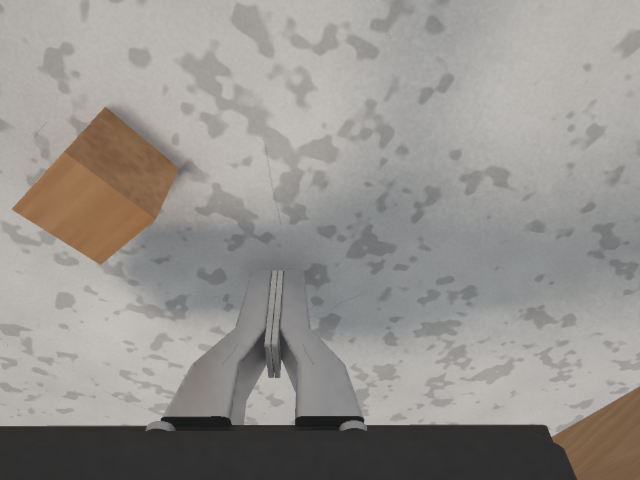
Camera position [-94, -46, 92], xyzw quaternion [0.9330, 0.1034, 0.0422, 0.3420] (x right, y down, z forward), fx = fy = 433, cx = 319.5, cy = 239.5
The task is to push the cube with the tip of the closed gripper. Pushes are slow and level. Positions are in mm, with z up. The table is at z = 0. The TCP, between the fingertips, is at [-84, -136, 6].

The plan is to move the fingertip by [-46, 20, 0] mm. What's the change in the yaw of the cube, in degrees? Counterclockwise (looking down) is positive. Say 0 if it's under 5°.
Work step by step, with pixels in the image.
The push goes from [279, 287] to [101, 201].
In the image, it goes mostly left.
The center of mass is at [102, 187]. Projected to the push's height, it's at [109, 177].
The push's line passes below the center of mass.
Pushing left, below the center of mass, turns it clockwise.
Answer: -41
